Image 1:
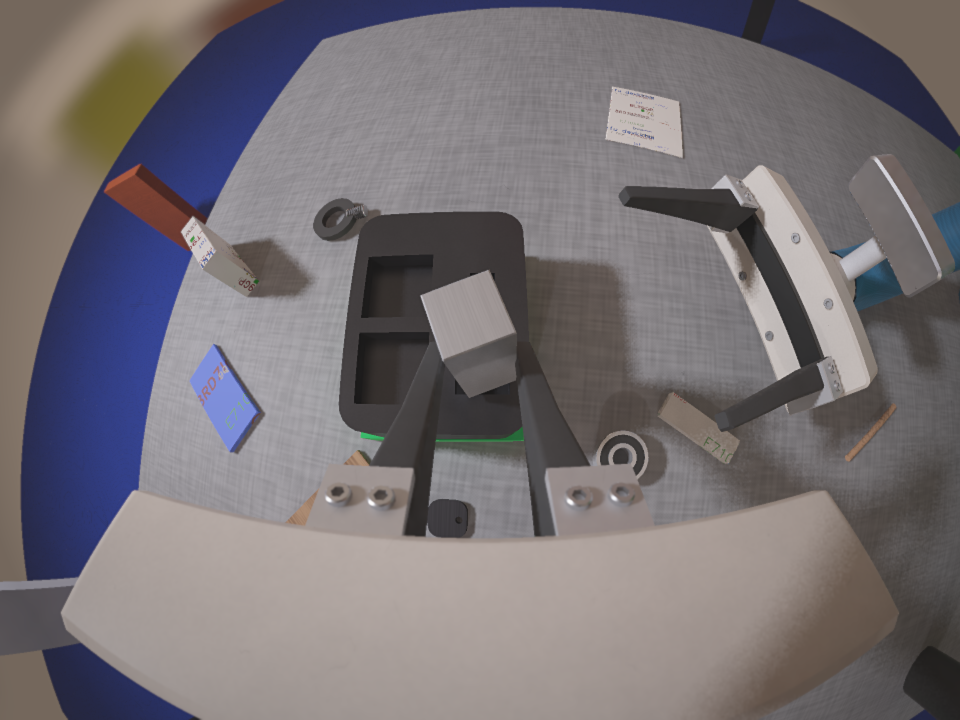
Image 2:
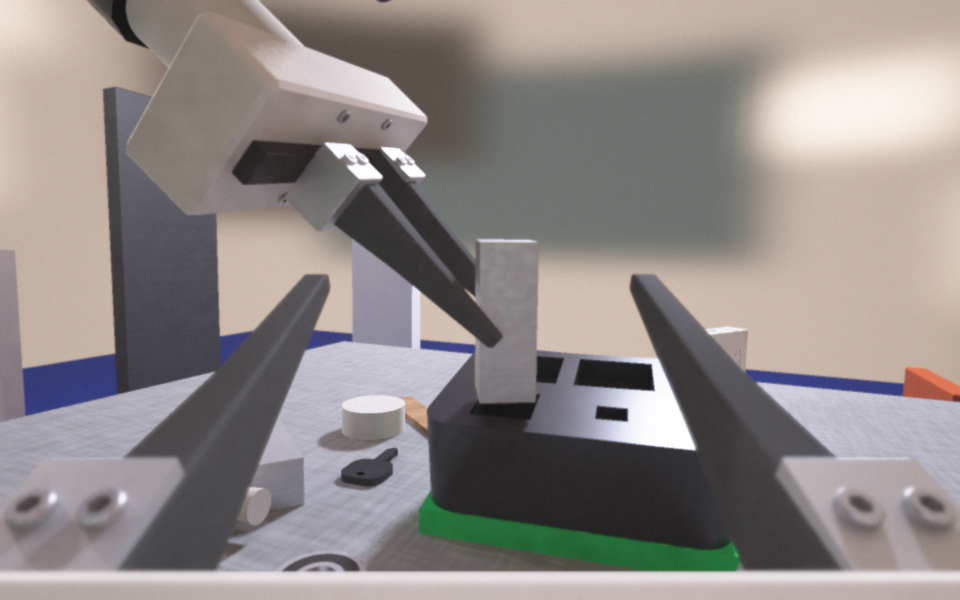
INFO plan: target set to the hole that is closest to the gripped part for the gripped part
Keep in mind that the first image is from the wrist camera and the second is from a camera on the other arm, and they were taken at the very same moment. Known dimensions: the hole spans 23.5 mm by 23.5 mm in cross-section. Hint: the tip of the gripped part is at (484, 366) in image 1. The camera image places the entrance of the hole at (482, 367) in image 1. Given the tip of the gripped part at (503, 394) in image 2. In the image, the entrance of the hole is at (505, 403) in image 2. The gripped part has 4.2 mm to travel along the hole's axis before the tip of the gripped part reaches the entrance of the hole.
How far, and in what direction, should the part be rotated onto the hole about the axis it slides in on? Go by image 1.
20 degrees clockwise

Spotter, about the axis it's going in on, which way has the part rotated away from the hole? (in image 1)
Counterclockwise

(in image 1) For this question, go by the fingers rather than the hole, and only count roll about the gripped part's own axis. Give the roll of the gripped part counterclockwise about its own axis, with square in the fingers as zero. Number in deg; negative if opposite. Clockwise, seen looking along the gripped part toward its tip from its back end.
+20

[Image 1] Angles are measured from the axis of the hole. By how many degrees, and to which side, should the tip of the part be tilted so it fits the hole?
5° to the left

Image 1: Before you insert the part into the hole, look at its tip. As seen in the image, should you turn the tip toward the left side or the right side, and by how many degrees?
The left side, 5 degrees

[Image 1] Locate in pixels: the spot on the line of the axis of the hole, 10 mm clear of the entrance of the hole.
(482, 361)

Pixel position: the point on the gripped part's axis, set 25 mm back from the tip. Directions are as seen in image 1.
(478, 349)

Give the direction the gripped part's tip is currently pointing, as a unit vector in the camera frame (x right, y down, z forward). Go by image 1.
[0.09, 0.26, 0.96]

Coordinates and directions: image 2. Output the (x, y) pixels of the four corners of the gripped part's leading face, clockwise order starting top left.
(476, 386), (525, 385), (534, 402), (480, 403)

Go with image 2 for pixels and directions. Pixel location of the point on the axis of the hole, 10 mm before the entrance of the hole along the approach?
(505, 379)

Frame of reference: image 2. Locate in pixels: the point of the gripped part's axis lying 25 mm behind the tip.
(504, 331)

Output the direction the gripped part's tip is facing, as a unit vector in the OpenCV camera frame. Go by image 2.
[-0.01, 0.99, 0.15]

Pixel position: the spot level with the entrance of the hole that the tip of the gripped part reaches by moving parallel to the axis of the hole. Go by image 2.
(504, 404)

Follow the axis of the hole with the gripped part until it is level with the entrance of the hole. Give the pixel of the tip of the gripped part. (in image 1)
(483, 368)

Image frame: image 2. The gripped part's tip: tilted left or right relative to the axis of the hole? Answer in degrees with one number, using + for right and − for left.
-1

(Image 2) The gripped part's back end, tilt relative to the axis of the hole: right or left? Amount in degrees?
1° right

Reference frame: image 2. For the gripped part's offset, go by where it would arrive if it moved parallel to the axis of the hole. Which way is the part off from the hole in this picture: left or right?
left

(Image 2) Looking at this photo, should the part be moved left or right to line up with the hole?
It should be moved right.
